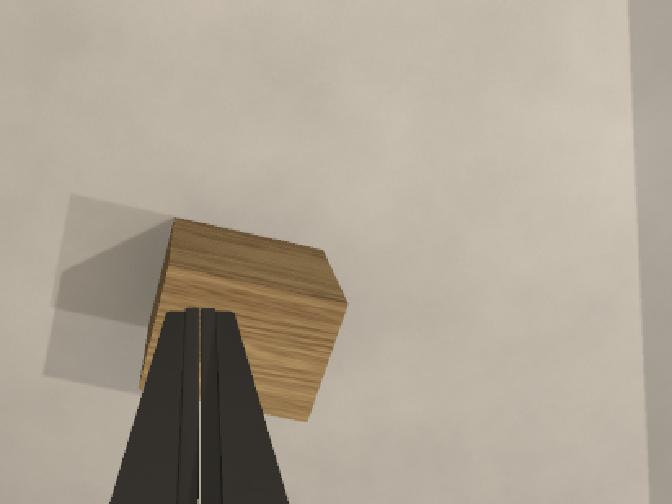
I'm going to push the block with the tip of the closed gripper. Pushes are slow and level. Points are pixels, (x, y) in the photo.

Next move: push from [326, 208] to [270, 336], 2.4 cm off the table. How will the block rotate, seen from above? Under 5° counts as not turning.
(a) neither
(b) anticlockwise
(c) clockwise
c
